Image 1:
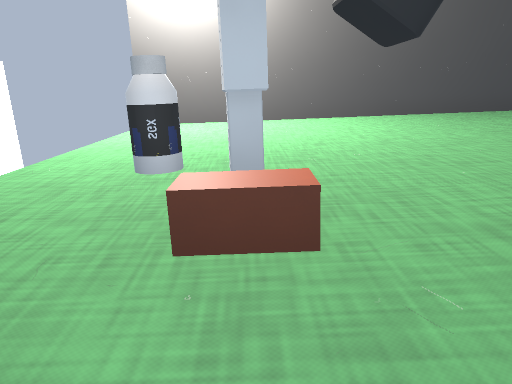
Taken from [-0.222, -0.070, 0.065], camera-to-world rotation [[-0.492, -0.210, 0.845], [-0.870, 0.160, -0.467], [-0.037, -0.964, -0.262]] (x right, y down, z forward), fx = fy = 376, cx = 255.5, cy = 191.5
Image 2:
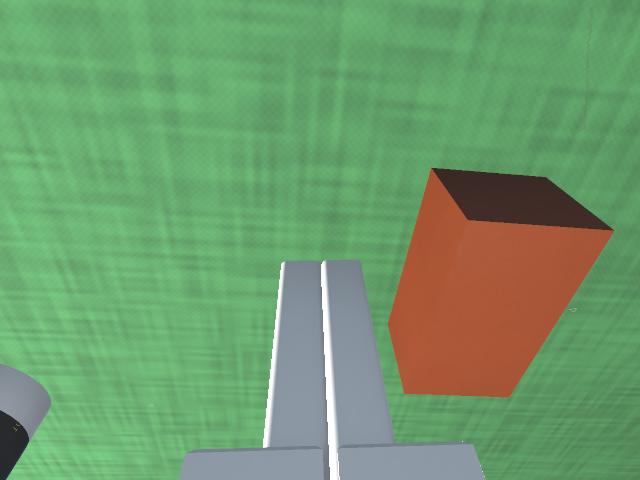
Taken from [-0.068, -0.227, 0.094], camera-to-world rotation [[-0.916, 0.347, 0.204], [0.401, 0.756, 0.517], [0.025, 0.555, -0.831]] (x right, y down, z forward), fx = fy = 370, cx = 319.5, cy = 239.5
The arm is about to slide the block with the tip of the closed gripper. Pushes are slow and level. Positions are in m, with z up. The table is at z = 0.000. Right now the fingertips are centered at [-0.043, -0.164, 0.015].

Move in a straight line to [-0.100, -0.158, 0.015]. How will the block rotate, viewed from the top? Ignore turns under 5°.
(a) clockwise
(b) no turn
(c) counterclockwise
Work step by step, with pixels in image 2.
The push goes from [321, 282] to [536, 224].
In image 2, it goes mostly right.
The center of mass is at [472, 289].
The push's line passes above the center of mass.
Pushing right, above the center of mass, turns it clockwise.
Answer: a
